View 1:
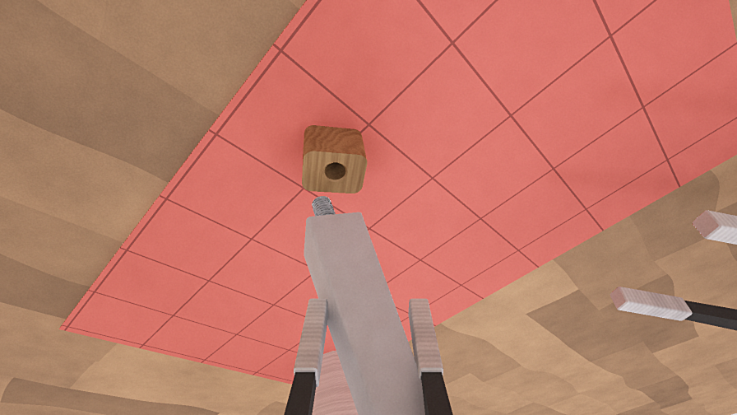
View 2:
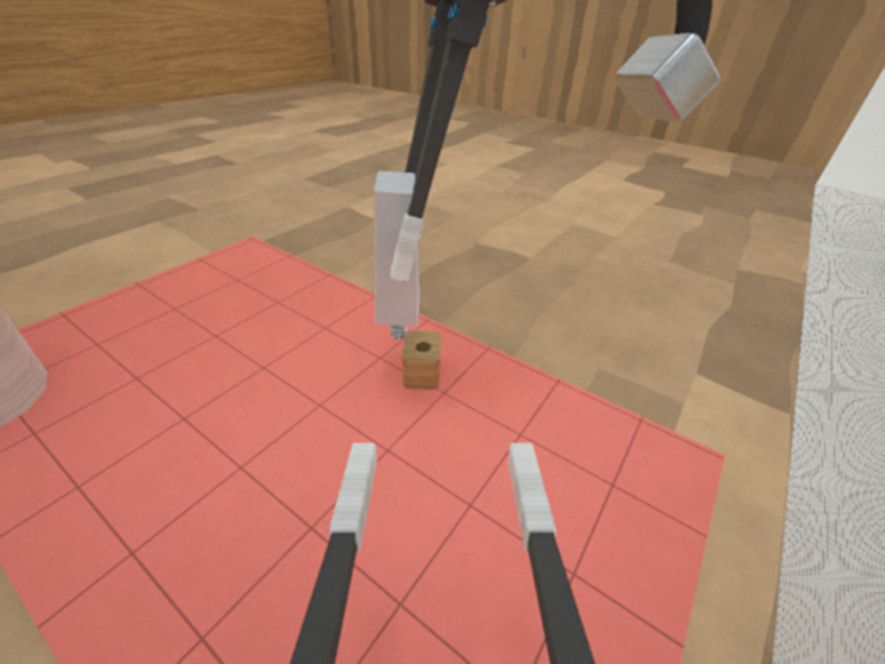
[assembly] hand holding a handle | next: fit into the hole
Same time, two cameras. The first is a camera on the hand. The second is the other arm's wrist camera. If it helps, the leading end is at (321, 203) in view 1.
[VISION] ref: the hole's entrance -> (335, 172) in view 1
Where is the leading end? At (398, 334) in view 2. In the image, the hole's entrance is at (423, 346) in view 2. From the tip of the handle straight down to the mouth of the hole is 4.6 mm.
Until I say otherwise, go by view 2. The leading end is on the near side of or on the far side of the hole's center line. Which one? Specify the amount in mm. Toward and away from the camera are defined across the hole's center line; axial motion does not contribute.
7 mm to the far side

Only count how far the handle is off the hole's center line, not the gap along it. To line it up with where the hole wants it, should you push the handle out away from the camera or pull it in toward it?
Pull in

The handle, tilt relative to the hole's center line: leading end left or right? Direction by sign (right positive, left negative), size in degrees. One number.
-1

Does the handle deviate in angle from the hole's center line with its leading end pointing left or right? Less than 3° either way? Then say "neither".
neither

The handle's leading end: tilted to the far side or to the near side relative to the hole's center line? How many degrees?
12° to the far side
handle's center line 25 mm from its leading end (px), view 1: (333, 237)
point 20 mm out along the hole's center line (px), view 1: (337, 198)
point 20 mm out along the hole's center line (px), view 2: (423, 321)
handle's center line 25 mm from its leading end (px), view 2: (397, 307)
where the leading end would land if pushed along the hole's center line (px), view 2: (398, 339)
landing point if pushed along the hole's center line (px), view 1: (320, 197)
